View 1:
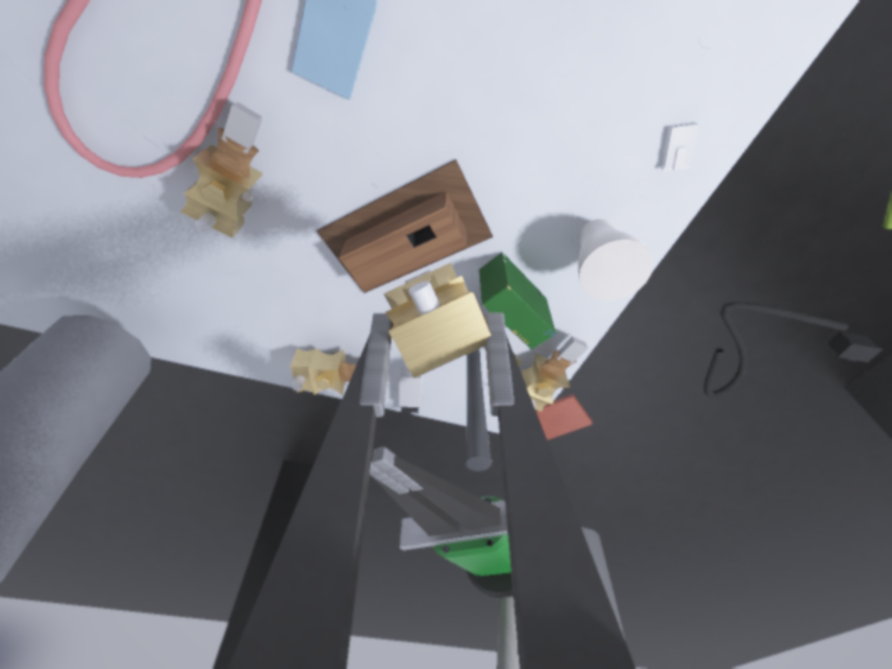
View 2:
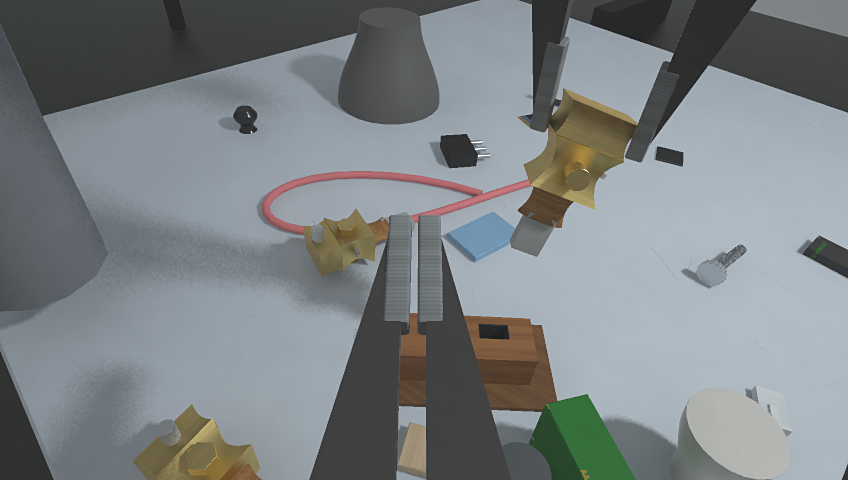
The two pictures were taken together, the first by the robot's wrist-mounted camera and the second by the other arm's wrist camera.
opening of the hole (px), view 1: (421, 236)
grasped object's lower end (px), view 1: (419, 281)
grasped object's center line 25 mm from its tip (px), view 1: (425, 295)
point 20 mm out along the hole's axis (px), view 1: (419, 252)
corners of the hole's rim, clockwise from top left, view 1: (406, 235), (429, 225), (436, 237), (414, 247)
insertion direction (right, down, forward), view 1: [0.01, -0.65, 0.76]
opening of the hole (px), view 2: (493, 331)
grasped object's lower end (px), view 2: (523, 248)
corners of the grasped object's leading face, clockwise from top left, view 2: (509, 240), (534, 249), (536, 256), (511, 247)
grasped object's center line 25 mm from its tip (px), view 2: (546, 207)
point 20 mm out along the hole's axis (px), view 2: (499, 309)
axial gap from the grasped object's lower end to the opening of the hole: 62 mm
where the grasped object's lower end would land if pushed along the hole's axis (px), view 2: (502, 325)
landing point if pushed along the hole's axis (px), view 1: (425, 226)
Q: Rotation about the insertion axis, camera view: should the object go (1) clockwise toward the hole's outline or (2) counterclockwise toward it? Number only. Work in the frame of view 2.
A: 2
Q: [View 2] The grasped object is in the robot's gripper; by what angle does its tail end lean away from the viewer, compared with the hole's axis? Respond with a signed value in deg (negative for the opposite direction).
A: 16
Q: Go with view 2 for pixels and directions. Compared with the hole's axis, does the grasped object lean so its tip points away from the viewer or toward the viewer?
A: toward
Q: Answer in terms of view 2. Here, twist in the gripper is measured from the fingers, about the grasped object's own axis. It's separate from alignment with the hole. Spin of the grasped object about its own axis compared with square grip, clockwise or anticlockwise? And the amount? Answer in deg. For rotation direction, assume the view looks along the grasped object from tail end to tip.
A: 23° anticlockwise
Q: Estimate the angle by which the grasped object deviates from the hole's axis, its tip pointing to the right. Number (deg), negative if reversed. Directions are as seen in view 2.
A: -13
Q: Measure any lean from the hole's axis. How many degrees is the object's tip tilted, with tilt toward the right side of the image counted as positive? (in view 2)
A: -13°
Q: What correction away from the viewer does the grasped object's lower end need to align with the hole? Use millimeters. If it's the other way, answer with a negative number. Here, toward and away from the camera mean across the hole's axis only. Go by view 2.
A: -6
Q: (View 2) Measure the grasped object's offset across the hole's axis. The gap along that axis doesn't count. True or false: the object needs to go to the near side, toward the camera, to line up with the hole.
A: True
